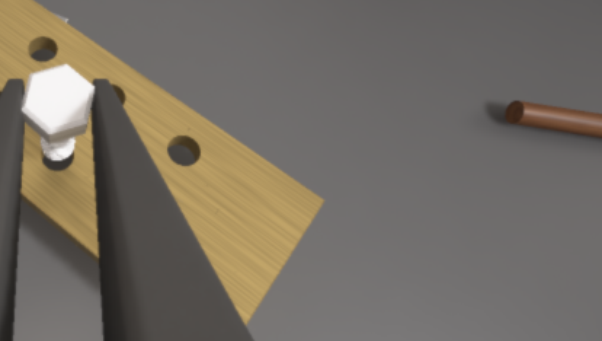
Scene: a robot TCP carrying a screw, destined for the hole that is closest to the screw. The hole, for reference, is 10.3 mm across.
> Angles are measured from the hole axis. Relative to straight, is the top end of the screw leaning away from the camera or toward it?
It leans 6 degrees toward the camera.
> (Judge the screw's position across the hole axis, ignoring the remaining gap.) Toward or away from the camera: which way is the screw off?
Away from the camera
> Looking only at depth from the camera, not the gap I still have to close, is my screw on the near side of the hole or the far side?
It's on the far side.
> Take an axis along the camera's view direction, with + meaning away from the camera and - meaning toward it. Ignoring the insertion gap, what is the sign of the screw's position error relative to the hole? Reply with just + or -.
+
